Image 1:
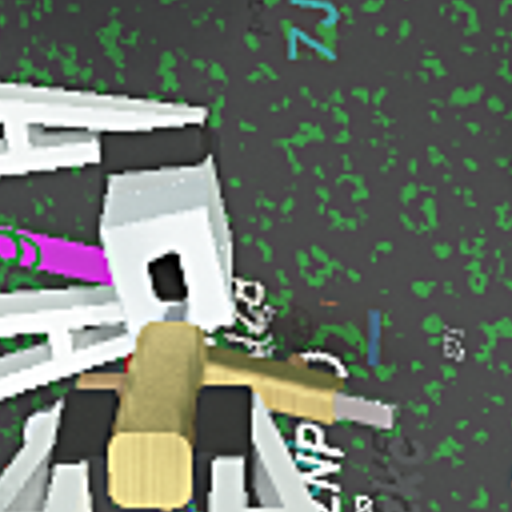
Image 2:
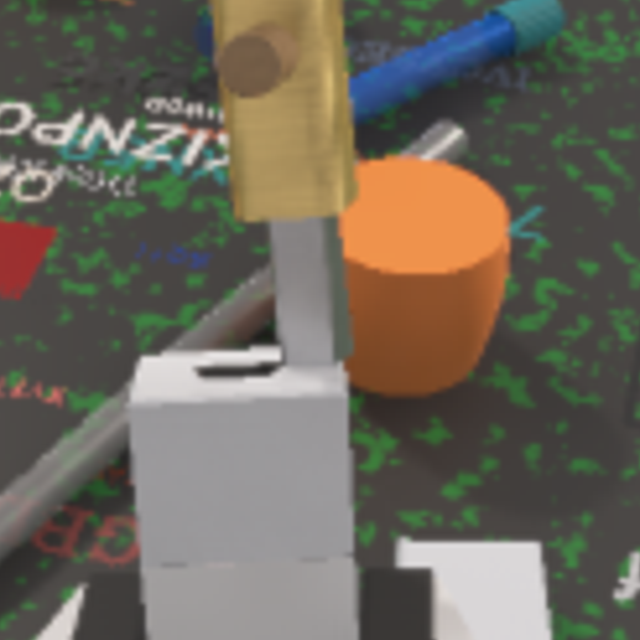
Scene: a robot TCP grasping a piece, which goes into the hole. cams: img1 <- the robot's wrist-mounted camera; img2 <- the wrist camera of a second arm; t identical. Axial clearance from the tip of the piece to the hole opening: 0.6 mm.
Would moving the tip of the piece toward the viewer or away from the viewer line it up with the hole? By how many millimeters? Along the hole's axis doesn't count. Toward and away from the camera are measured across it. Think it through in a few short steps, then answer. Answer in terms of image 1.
Image 1: leading end at (178, 320), hole at (167, 278)
Image 2: leading end at (314, 360), hole at (238, 370)
Let g be the gap along the axis, d the offset away from image 1's camera, and s the offset to the right in image 1
s ≈ 1.8 mm
In image 1 it looks 5.8 mm out along the axis: 0.36 g + 0.93 d - 0.01 s = 5.8
In image 2 it looks 0.5 mm out along the axis: 0.97 g - 0.08 d + 0.24 s = 0.5
Solving: g = 0.6 mm, d = 6.0 mm
Answer: Toward, 6.0 mm

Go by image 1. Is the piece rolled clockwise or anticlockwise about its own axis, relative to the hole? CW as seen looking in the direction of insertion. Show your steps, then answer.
Across its leading end, its midline runs from (166, 320) to (190, 321)
Matched to the hole, that would run from (166, 323) to (190, 318)
So it's rolled about 14° clockwise
Answer: Clockwise

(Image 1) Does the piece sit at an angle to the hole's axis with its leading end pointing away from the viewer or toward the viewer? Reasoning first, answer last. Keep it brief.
If it were straight, the piece would be seen about 23° from end-on
It's seen about 20° from end-on
Its back end leans 23 - 20 = 3° toward the viewer, so its leading end points away from the viewer
Answer: Away

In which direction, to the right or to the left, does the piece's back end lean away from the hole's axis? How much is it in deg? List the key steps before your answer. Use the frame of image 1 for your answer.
Leading end at (178, 320)
30 mm back along its center line: (162, 404)
If it were straight, that would be at (174, 416)
The difference has a component of 12.4 px to the left
At about 8.36 px/mm, that's 12.4 / 8.36 = 1.5 mm
Its back end leans asin(1.5 / 30) = 3° that way, so its leading end points to the right
Answer: Left, 3°
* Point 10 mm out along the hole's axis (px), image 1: (165, 305)
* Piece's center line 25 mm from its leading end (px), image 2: (282, 65)
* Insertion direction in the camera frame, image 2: [0.02, 0.92, 0.40]
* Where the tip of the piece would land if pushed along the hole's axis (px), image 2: (314, 366)
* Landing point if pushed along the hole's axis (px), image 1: (178, 319)

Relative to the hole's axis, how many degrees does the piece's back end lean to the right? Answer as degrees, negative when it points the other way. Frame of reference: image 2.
-3

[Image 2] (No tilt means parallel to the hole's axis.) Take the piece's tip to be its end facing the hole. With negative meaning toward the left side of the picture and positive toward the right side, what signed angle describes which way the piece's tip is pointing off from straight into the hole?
+3°
